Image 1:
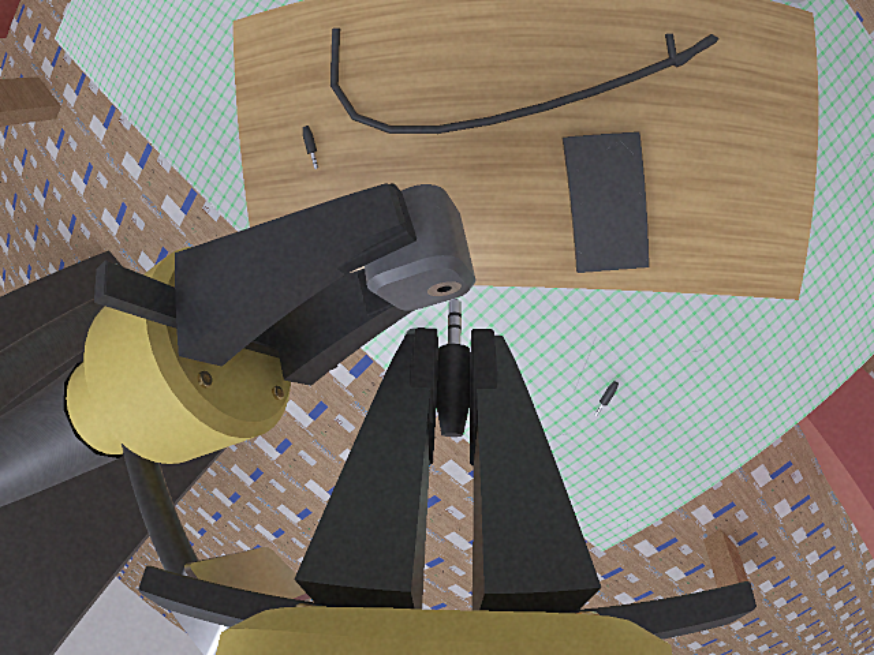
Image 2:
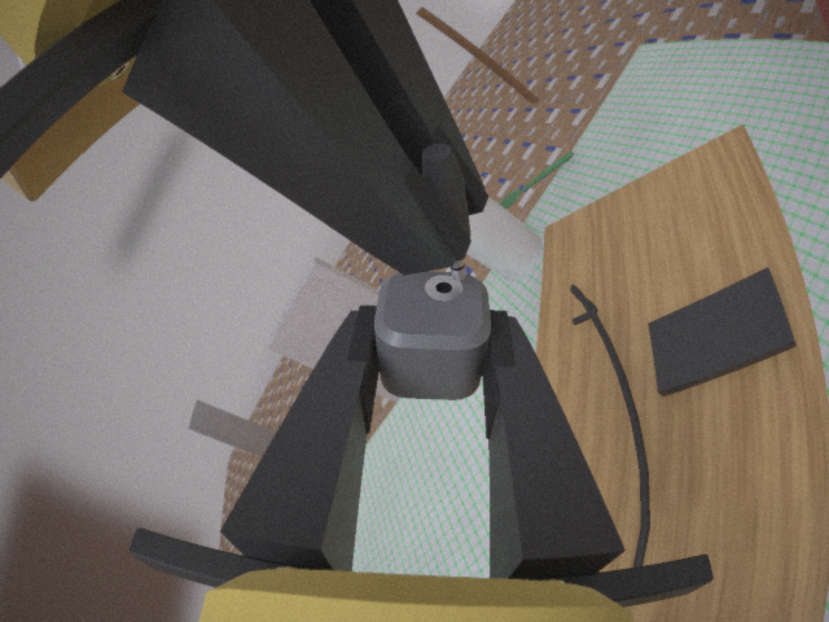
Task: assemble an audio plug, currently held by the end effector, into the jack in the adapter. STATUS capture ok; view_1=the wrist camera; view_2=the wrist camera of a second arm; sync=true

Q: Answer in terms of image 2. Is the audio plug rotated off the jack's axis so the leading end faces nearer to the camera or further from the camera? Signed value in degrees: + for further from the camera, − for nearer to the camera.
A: 10

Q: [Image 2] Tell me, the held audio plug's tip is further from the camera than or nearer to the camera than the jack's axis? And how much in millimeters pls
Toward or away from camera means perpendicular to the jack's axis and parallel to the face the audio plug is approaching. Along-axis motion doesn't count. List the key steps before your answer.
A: Image 2: leading end at [459, 276], jack at [443, 287]
Image 1: leading end at [455, 300], jack at [444, 289]
Let g be the gap along the axis, d the offset away from image 2's camera, and s the offset to the right in image 2
s ≈ 3.5 mm
In image 2 it looks 3.0 mm out along the axis: 0.73 g + 0.69 d - 0.02 s = 3.0
In image 1 it looks 2.2 mm across the axis (right is positive): 0.98 d + 0.21 s = 2.2
Solving: g = 2.8 mm, d = 1.5 mm
Answer: Further, 1.5 mm

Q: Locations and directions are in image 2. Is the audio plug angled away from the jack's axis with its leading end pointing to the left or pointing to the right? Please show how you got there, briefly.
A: Leading end at [459, 276]
30 mm back along its center line: [442, 178]
If it were straight, that would be at [468, 164]
The difference has a component of 25.2 px to the left
At about 5.15 px/mm, that's 25.2 / 5.15 = 4.9 mm
Its back end leans asin(4.9 / 30) = 9° that way, so its leading end points to the right
Answer: Right
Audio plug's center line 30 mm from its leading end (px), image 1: [452, 410]
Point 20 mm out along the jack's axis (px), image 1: [458, 361]
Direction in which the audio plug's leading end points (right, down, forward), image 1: [0.03, -0.91, 0.40]
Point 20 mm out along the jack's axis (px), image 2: [447, 219]
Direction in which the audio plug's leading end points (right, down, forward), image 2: [0.19, 0.56, 0.81]
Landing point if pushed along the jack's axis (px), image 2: [458, 284]
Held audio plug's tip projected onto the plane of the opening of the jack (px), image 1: [453, 291]
